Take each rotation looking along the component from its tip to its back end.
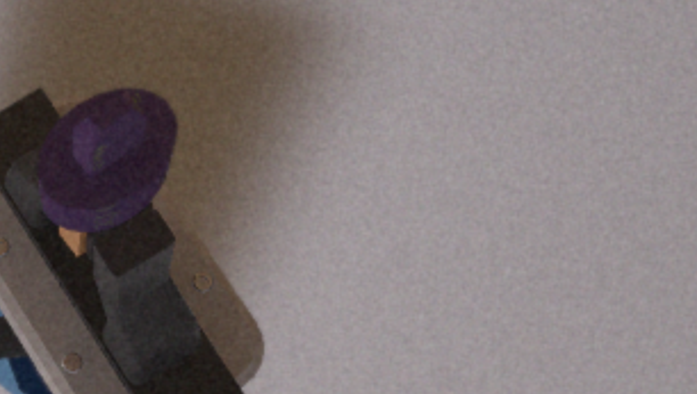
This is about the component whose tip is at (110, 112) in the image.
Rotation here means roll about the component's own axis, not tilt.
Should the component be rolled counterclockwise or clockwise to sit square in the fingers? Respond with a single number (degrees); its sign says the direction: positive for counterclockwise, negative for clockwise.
-4.6

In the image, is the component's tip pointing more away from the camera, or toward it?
Toward
